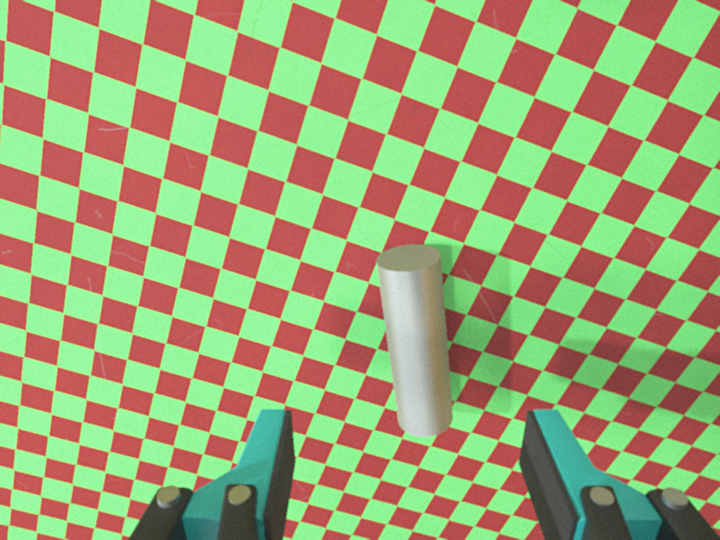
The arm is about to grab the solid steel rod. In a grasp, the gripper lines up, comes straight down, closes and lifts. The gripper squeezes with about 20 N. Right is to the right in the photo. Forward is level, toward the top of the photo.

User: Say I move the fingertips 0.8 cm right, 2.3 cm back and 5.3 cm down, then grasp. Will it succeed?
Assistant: Yes

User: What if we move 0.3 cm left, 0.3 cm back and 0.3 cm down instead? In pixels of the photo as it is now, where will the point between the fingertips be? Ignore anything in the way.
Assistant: [395, 435]

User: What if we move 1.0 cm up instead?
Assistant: [410, 465]
